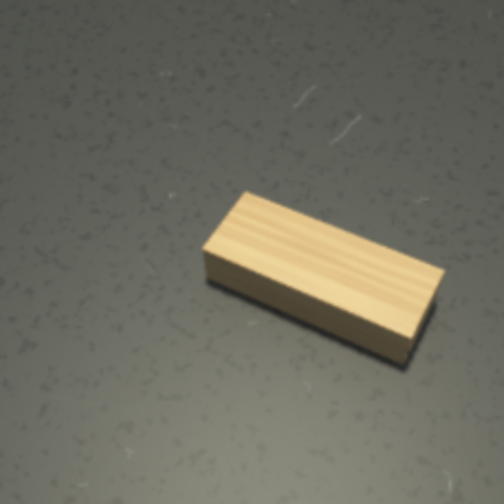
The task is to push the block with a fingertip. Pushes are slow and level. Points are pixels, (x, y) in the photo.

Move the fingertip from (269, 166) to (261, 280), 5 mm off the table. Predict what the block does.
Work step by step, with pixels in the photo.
In the photo, it goes mostly down.
The center of mass is at (320, 274).
The push's line passes left of the center of mass.
Pushing down, left of the center of mass, turns it counterclockwise.
Answer: It slides, and turns counterclockwise by about 55° (seen from above).
